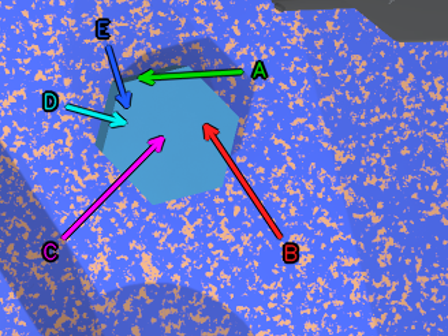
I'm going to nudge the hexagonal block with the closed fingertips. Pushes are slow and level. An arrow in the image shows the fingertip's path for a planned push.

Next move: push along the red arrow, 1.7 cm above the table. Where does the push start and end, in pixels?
From (280, 236) to (205, 126)

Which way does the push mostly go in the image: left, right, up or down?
up

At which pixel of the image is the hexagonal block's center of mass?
(164, 131)

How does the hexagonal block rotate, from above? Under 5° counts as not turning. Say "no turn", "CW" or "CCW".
CCW
